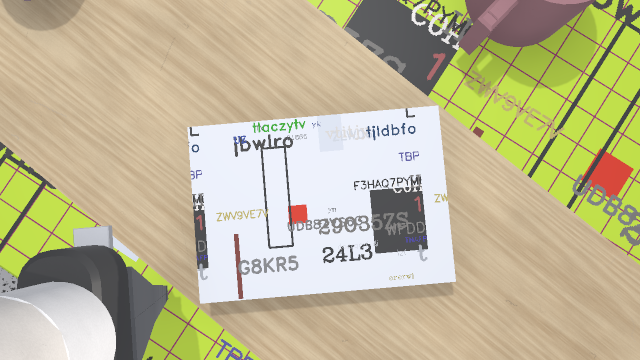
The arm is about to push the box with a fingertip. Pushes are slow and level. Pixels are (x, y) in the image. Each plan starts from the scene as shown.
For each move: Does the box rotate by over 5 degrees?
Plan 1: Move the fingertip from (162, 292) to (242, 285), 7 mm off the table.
Yes.
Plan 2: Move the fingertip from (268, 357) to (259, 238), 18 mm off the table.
Yes.
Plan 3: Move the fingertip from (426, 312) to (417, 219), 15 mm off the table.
Yes.
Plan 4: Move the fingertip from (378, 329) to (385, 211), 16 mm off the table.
Yes.
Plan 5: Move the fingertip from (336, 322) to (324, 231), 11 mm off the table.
No.
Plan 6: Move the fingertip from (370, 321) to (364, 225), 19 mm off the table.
Yes.
